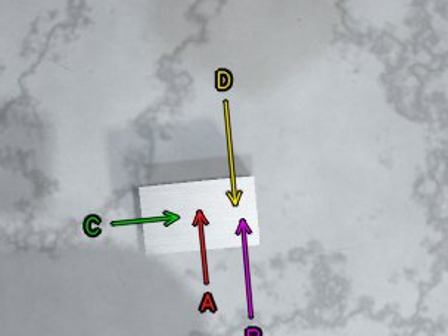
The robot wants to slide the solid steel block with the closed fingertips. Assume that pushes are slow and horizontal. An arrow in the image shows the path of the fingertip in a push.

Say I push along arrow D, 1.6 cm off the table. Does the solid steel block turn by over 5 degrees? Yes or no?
Yes
